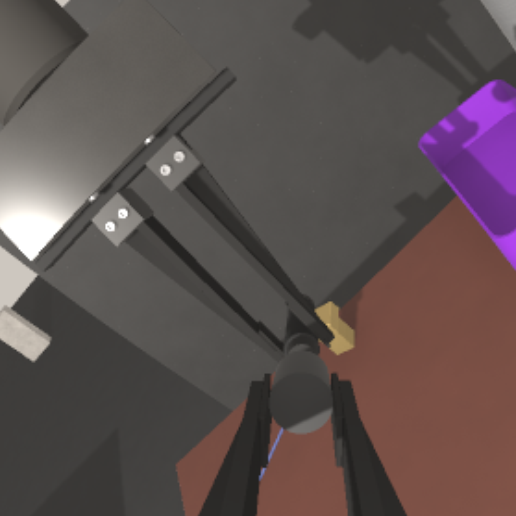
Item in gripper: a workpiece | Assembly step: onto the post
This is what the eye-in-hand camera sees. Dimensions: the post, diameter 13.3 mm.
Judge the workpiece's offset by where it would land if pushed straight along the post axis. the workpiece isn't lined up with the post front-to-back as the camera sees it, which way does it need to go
back, away from the camera
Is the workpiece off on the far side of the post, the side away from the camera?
No
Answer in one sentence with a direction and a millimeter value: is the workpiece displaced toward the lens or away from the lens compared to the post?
It is displaced 10.1 mm toward the lens.
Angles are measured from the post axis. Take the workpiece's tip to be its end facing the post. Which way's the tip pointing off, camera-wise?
Away from the camera.
